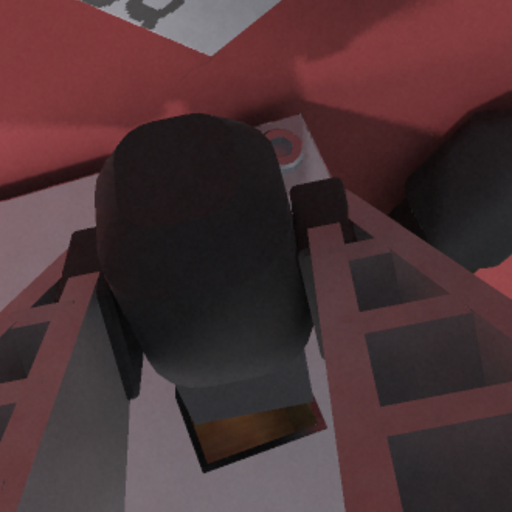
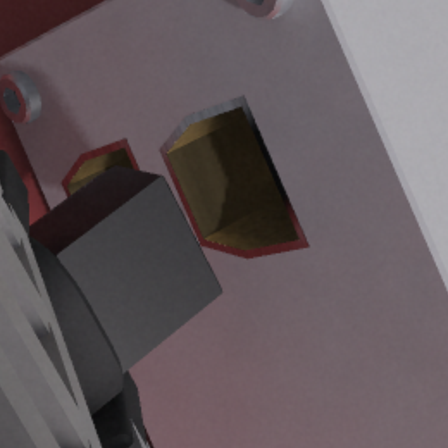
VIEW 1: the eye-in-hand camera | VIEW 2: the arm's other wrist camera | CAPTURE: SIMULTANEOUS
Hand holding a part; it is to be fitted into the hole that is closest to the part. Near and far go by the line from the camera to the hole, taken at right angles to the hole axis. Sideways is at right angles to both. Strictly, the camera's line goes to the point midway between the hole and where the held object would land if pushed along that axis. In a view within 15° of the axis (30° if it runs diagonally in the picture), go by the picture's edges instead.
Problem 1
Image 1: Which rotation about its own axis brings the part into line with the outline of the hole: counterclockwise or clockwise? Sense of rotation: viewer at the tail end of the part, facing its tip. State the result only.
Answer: Counterclockwise
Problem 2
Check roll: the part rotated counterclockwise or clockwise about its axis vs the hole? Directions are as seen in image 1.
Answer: Clockwise
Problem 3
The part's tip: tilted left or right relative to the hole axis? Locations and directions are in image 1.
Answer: Right
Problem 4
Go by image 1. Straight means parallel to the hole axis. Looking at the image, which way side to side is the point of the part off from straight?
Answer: Right
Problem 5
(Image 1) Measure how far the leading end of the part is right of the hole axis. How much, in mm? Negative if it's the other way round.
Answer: -0.1
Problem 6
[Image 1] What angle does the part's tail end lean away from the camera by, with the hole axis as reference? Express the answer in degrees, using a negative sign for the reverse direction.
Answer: +3.3
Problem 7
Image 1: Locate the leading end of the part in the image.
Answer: (246, 358)
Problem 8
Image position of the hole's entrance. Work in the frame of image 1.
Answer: (241, 387)
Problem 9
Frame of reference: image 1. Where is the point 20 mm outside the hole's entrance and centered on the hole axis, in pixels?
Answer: (254, 323)
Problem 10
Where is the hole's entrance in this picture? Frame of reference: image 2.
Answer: (226, 185)
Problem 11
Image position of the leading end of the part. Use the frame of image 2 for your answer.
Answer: (155, 222)
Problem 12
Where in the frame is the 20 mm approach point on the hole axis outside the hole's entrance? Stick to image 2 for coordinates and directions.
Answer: (74, 263)
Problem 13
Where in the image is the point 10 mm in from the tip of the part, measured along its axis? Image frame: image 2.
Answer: (77, 282)
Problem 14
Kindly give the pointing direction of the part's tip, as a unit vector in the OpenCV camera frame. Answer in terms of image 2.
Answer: [0.77, -0.54, 0.33]
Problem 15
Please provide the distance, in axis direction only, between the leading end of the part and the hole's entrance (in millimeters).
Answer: 9.8 mm
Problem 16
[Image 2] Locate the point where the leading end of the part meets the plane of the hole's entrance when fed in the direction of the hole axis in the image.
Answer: (226, 185)
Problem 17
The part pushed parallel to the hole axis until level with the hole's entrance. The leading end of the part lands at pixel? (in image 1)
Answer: (240, 388)
